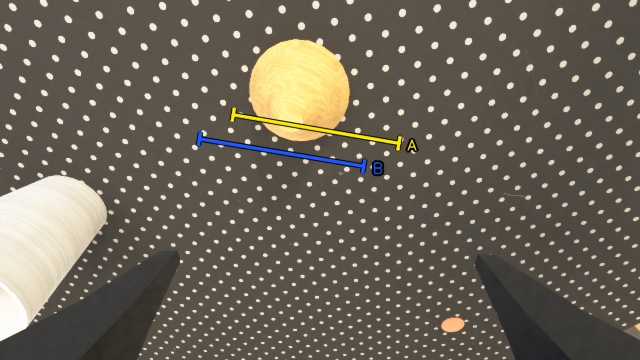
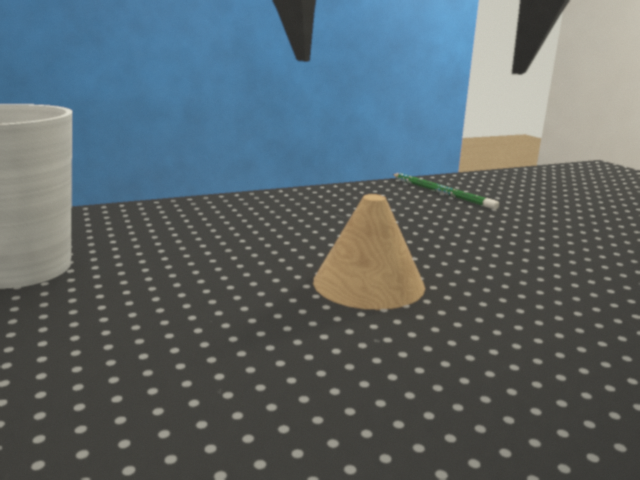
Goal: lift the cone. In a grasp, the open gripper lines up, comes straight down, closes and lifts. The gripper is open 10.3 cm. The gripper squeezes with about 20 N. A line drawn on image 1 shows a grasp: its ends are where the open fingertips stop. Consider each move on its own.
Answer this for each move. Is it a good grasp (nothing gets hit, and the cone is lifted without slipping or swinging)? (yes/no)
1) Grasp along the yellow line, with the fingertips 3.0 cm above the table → no
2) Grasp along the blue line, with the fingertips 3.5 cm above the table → no
